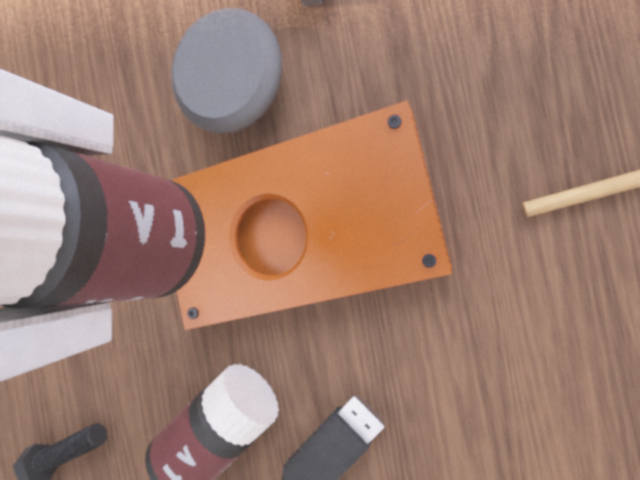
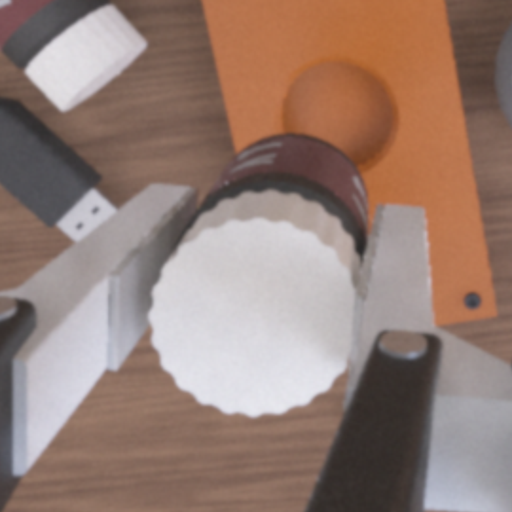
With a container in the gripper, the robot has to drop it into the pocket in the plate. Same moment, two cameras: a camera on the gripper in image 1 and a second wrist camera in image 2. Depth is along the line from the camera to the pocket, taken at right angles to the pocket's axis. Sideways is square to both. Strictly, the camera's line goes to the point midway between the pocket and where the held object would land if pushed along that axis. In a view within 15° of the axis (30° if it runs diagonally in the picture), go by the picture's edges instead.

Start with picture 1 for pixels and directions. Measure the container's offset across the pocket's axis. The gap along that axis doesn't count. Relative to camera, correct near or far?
Far
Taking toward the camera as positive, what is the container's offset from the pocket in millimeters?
1.3 mm
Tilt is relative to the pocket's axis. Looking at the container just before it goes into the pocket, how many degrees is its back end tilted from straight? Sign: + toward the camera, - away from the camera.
-3°
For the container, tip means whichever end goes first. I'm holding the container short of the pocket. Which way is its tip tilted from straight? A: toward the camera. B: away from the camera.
A
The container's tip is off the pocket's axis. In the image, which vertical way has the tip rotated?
Down
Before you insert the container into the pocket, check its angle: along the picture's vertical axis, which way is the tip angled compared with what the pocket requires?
Down
